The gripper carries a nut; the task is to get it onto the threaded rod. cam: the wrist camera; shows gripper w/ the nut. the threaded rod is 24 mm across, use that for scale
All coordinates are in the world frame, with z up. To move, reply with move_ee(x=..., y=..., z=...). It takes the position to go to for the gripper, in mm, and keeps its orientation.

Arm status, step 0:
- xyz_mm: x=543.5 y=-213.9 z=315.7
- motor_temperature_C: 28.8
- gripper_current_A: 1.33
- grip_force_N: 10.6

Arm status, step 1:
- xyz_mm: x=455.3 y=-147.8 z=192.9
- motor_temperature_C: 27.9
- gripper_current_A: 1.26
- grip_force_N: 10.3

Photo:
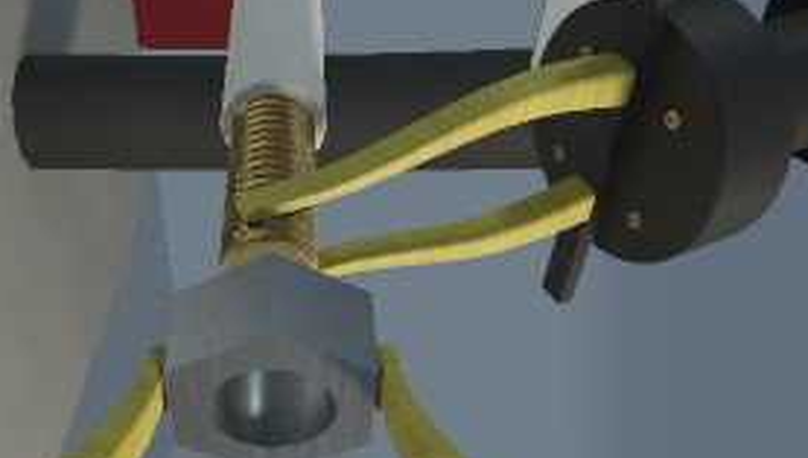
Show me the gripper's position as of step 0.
x=543.5 y=-213.9 z=315.7

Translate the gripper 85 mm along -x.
move_ee(x=370.3, y=-147.8, z=192.9)
